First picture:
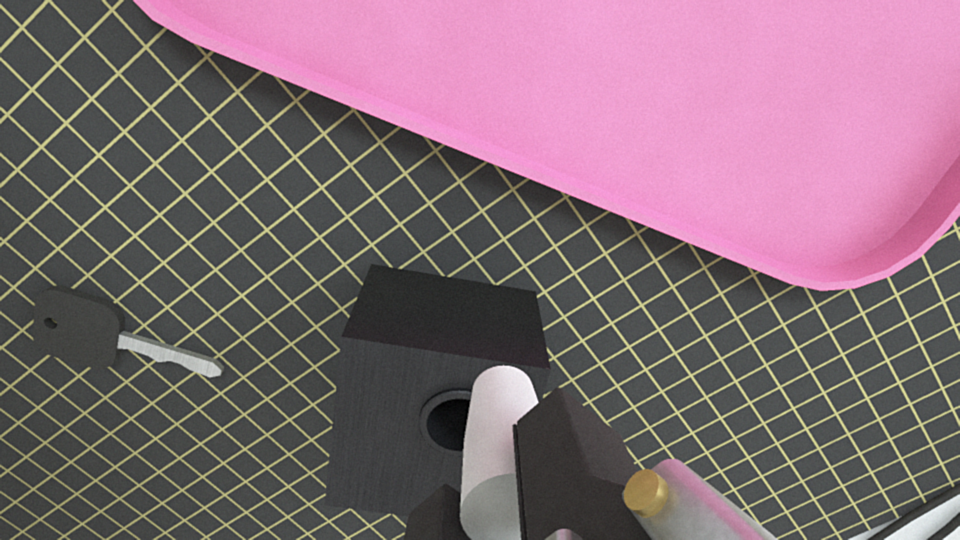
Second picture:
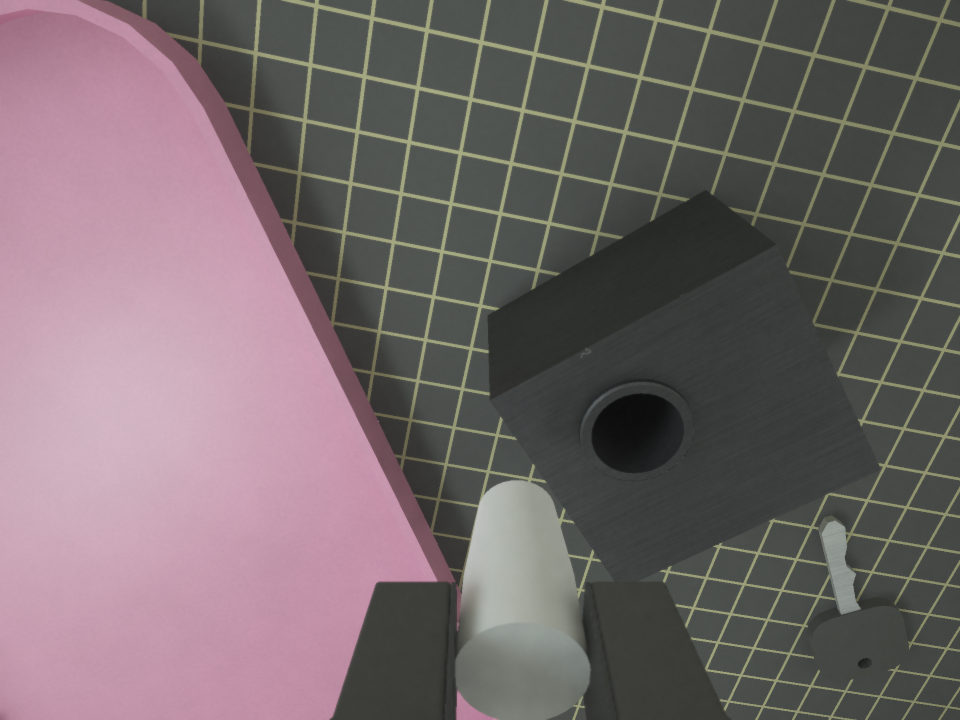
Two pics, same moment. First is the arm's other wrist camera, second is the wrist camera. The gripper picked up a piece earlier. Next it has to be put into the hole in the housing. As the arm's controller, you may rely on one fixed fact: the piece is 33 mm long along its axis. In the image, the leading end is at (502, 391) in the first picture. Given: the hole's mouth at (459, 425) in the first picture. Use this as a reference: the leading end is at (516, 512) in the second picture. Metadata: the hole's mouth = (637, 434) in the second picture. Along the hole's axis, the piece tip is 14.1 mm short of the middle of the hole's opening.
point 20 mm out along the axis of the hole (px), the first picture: (456, 486)
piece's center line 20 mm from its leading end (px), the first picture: (508, 456)
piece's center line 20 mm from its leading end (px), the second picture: (519, 598)
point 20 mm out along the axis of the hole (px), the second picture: (662, 500)
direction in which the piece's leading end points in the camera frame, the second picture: [0.03, -0.42, 0.91]
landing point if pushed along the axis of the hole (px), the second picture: (513, 465)
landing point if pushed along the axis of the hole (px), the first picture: (500, 354)

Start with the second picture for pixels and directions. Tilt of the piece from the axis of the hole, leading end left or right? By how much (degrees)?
1° right

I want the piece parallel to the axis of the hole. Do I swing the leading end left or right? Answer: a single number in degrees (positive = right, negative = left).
-1

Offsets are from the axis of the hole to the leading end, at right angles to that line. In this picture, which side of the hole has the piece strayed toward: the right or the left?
It has strayed toward the left.

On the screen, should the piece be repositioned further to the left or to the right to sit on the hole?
It should be repositioned further to the right.

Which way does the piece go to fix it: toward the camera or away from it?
Toward the camera, 1 mm.

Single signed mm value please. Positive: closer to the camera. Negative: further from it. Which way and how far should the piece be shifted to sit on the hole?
1

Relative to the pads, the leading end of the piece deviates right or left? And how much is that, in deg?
1° right
